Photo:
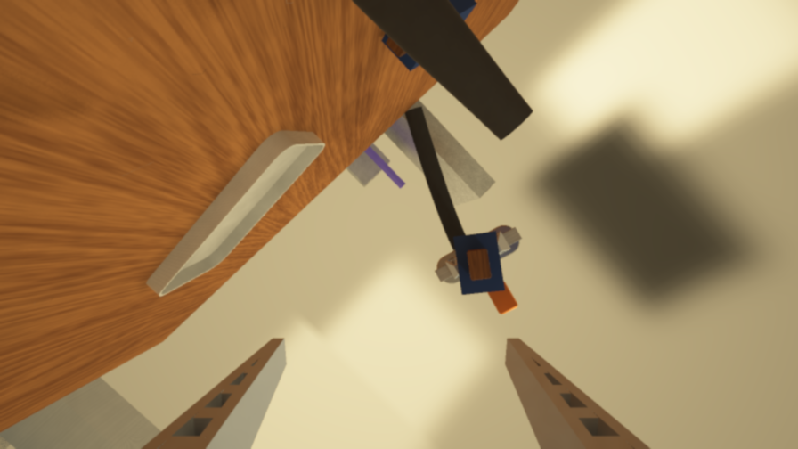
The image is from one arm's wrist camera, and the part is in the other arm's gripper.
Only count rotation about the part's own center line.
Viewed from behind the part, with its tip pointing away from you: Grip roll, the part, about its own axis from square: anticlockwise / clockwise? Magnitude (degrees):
21° anticlockwise
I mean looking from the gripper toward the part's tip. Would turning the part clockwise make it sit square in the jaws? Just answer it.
yes
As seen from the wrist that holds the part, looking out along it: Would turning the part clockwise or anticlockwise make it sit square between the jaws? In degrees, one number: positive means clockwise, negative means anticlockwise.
21
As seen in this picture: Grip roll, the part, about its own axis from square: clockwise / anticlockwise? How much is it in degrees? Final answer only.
21° clockwise
